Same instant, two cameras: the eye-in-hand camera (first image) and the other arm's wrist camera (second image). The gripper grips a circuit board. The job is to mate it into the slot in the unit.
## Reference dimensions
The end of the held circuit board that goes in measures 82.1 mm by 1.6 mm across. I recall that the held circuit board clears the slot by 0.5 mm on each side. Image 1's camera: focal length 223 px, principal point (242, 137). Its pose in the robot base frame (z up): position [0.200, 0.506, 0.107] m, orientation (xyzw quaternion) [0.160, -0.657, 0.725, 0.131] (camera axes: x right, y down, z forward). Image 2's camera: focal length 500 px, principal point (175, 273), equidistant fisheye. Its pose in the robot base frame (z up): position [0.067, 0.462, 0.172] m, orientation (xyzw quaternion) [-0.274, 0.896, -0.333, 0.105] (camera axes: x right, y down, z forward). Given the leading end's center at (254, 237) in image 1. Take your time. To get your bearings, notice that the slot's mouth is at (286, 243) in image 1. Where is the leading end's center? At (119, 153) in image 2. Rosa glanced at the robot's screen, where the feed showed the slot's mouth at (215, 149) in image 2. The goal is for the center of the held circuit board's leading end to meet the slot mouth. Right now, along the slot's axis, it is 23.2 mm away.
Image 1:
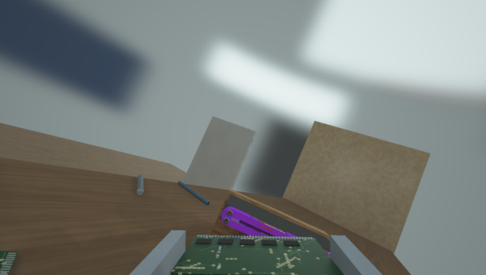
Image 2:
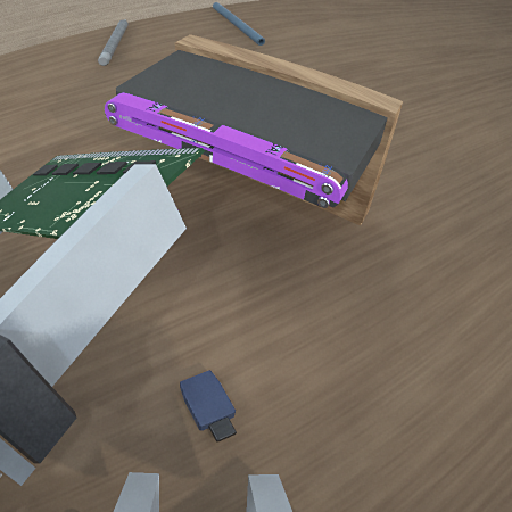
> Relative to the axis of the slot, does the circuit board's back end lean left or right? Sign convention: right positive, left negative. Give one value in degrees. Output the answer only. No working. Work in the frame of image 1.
0

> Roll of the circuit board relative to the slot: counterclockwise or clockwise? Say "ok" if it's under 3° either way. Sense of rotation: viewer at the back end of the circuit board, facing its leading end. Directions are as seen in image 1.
counterclockwise

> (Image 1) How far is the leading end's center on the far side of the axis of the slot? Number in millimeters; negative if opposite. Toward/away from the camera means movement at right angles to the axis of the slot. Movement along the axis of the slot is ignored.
-19.3

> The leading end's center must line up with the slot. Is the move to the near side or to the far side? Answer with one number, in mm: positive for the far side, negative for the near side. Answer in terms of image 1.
+19.3

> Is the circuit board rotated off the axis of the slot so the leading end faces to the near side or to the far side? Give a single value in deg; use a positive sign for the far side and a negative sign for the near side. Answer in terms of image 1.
-1

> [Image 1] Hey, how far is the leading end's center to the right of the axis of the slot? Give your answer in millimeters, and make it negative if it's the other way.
-21.8
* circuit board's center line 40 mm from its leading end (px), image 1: (256, 264)
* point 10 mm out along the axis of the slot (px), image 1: (289, 248)
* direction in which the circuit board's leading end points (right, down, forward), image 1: [0.03, 0.09, 1.00]
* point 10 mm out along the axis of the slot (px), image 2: (201, 161)
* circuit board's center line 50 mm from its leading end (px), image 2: (27, 229)
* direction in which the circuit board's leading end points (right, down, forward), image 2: [0.56, -0.64, 0.53]
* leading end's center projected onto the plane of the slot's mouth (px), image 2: (154, 126)
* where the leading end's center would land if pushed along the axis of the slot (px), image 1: (253, 227)
